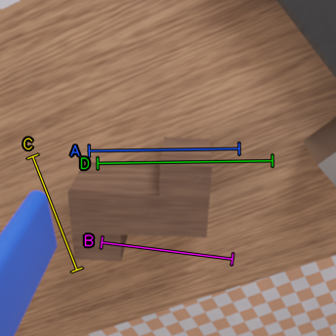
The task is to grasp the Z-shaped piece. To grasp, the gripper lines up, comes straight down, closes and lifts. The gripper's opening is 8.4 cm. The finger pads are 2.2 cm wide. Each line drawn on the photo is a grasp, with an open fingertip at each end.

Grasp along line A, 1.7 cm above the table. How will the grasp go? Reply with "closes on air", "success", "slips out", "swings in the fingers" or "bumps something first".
success
